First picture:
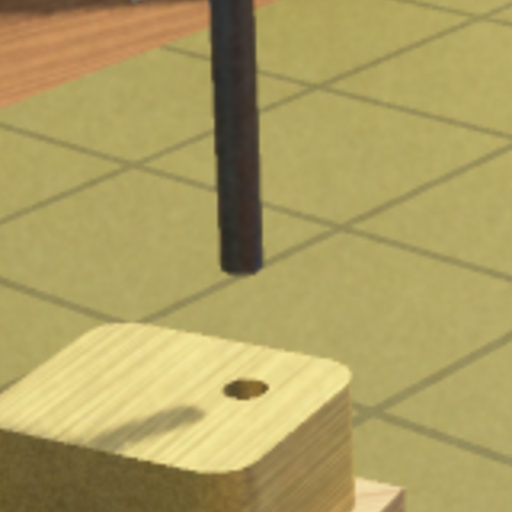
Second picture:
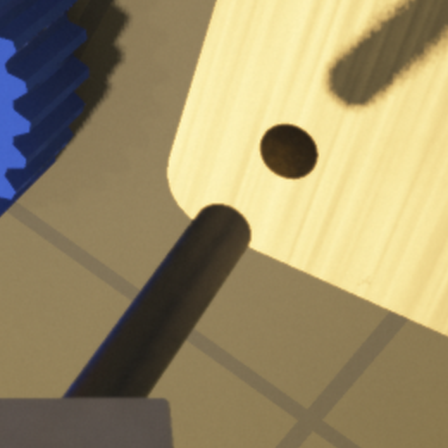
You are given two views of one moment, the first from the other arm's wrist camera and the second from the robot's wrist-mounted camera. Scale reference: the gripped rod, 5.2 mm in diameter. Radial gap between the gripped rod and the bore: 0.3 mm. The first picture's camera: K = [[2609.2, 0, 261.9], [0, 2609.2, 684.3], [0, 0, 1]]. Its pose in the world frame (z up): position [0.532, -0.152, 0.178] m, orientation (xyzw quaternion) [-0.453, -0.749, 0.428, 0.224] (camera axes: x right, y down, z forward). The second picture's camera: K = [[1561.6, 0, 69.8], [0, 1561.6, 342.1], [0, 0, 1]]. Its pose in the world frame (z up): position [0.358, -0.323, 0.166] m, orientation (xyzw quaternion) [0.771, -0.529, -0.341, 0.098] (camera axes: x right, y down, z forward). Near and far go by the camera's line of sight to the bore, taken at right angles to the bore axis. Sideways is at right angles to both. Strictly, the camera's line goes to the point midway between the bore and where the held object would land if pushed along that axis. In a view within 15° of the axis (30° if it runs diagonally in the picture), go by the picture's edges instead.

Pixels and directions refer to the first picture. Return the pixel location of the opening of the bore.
(245, 389)
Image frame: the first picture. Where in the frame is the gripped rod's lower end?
(242, 270)
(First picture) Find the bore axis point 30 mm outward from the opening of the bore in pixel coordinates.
(231, 157)
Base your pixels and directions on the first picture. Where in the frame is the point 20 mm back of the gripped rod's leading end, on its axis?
(235, 107)
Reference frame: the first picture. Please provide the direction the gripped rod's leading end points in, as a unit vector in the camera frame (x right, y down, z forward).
[0.03, 0.87, 0.49]
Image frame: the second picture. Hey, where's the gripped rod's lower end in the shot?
(225, 226)
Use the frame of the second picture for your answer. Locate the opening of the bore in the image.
(288, 151)
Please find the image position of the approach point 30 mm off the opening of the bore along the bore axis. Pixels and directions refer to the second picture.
(169, 310)
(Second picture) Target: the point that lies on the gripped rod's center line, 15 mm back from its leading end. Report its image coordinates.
(158, 321)
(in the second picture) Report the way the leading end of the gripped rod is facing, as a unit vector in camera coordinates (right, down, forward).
[0.42, -0.56, 0.72]
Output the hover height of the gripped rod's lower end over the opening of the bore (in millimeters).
15.7
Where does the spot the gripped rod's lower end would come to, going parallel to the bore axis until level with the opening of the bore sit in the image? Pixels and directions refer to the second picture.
(283, 150)
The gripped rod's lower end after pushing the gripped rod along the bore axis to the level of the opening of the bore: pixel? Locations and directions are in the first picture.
(249, 389)
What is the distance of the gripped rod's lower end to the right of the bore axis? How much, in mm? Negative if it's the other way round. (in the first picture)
0.5
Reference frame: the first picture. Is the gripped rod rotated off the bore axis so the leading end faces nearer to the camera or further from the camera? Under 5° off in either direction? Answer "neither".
neither
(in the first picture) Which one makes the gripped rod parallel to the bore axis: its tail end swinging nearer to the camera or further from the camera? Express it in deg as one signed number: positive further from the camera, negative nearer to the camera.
-3.0
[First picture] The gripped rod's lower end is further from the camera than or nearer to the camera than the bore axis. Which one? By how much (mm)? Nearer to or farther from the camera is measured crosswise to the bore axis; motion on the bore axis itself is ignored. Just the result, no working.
0.2 mm nearer
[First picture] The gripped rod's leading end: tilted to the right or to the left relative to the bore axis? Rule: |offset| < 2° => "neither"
neither
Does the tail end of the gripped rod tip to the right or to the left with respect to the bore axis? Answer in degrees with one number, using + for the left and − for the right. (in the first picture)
-1.2
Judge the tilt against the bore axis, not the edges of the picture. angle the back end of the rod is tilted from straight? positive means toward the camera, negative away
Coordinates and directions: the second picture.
-2.9°
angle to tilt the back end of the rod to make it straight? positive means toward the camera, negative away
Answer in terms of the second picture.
+2.9°
